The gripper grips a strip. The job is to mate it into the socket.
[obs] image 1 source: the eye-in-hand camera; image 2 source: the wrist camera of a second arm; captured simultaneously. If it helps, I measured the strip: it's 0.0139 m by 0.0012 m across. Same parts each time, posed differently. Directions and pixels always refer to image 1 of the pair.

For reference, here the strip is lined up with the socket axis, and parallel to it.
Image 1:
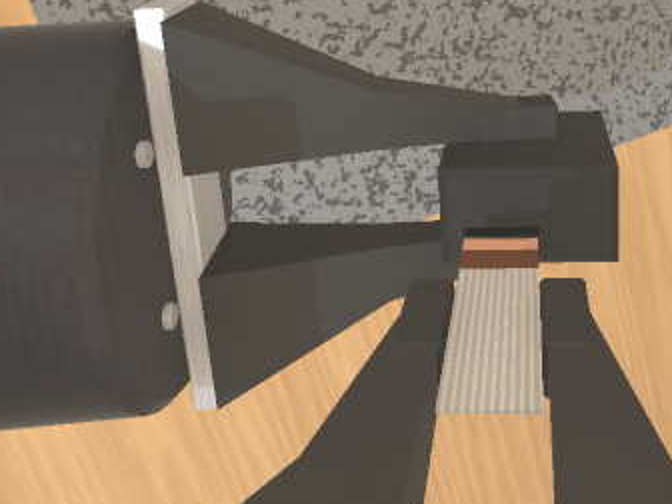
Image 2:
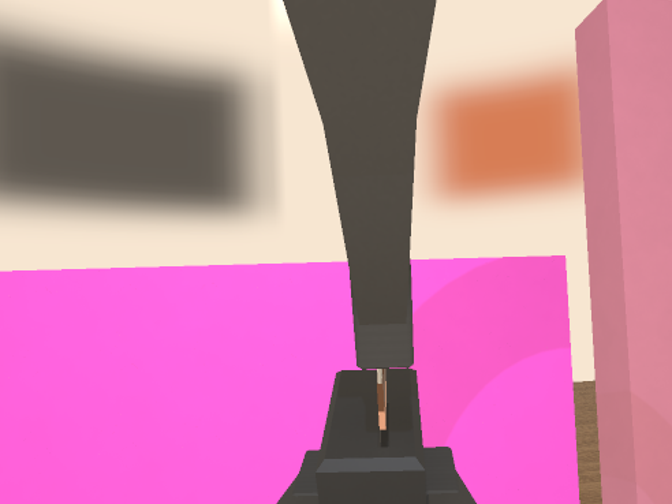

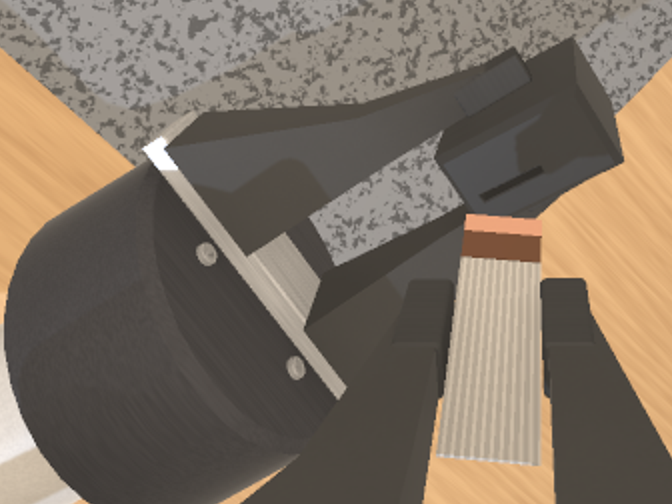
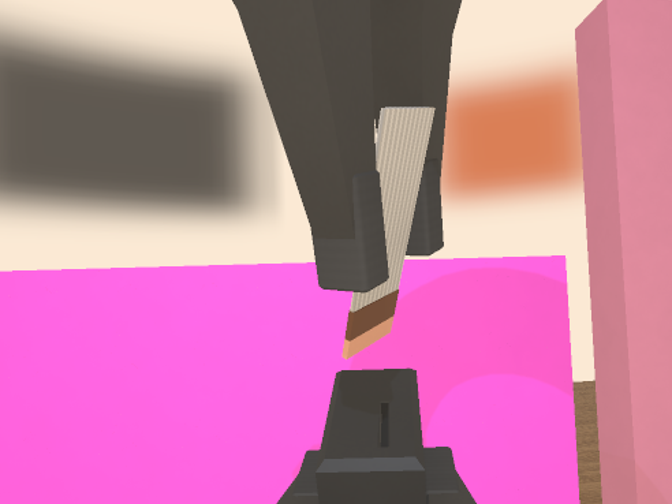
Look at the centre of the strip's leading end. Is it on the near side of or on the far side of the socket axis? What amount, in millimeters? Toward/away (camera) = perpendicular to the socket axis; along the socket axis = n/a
near side, 2 mm
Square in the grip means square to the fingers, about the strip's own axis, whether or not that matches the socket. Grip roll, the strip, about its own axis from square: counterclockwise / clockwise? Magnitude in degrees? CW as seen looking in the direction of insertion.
clockwise, 6°
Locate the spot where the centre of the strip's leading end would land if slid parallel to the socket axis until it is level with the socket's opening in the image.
(509, 173)
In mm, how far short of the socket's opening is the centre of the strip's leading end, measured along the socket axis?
18 mm

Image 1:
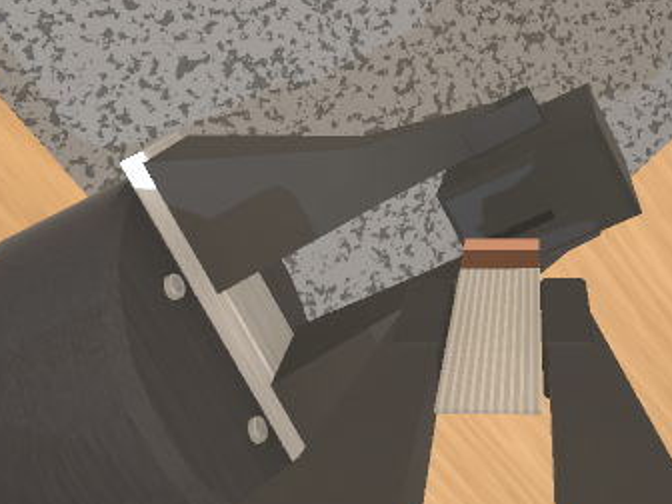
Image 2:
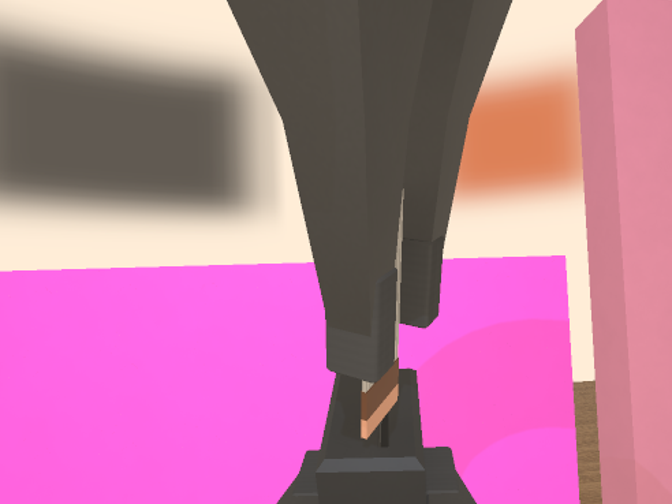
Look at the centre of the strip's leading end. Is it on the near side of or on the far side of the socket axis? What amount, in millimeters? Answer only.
far side, 1 mm
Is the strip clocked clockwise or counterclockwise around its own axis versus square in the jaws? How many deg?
0°
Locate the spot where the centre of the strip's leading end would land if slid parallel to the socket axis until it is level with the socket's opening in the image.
(503, 233)
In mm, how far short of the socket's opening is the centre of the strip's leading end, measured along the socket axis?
4 mm

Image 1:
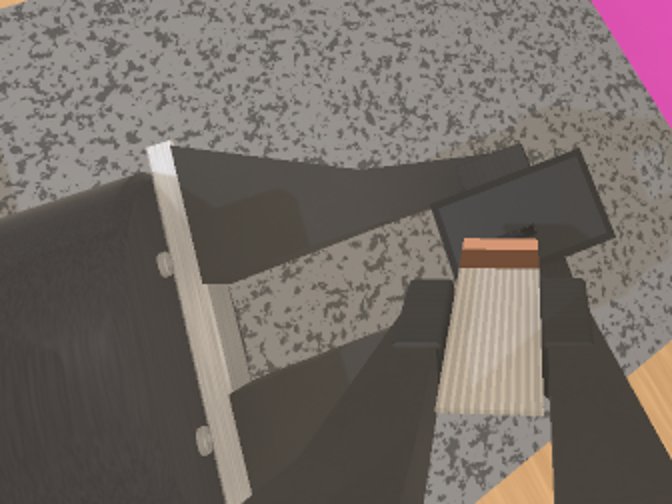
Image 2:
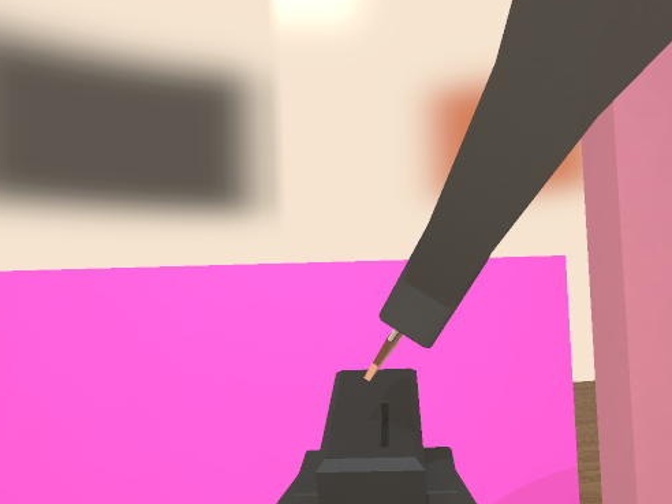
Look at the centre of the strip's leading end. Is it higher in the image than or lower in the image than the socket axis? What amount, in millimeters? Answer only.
0 mm
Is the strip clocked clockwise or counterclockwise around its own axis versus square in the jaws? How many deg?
clockwise, 2°
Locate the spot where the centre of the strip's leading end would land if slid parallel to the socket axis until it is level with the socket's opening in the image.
(502, 242)
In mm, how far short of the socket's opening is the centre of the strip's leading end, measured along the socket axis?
14 mm
